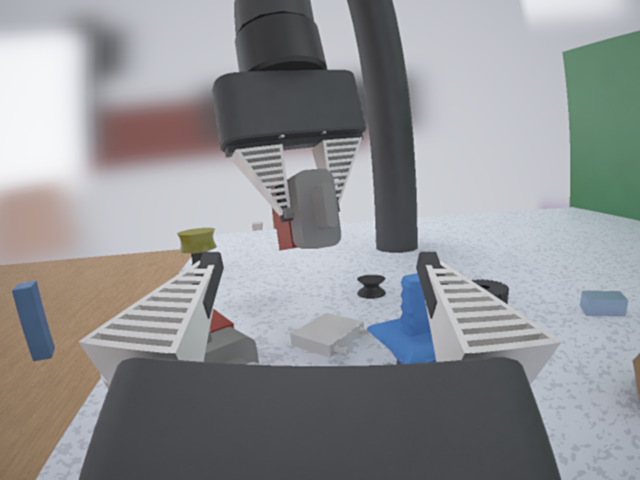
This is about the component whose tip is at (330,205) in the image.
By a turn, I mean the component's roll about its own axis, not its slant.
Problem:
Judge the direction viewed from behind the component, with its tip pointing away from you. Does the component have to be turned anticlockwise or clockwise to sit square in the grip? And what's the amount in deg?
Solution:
3° clockwise
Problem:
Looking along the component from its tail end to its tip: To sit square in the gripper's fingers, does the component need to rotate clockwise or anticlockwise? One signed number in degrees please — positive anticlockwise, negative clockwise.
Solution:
-3
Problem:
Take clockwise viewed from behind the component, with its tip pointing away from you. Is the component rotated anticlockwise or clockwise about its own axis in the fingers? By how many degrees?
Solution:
3° anticlockwise
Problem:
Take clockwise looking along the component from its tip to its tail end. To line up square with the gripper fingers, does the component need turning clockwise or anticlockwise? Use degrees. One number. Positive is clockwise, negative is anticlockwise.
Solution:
-3
